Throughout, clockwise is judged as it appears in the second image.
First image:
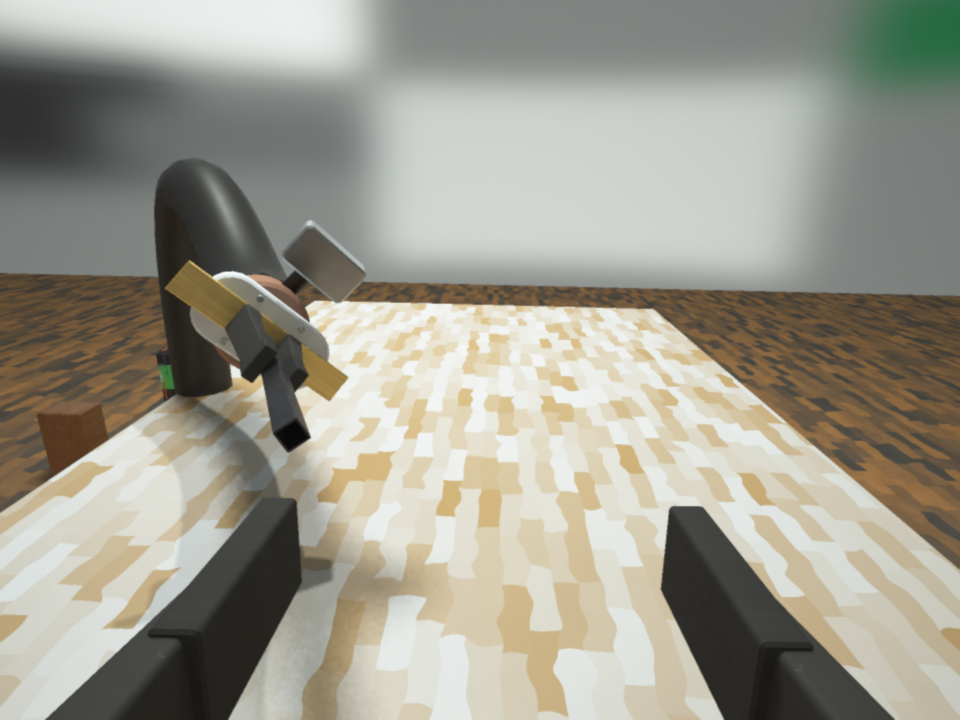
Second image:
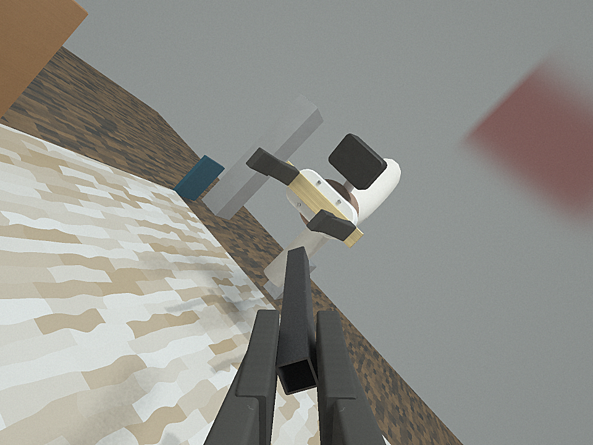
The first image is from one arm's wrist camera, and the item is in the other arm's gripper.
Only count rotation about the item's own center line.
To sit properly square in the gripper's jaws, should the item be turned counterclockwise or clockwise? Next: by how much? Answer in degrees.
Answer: clockwise, 19°
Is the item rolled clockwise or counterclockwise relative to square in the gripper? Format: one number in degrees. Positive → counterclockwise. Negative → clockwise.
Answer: +19
